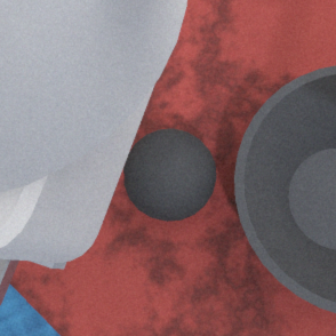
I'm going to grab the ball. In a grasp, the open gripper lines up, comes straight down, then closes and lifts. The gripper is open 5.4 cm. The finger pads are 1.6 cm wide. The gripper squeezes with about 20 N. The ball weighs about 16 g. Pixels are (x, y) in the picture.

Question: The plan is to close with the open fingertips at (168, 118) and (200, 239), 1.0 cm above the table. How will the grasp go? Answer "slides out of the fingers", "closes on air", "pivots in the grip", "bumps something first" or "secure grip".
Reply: secure grip
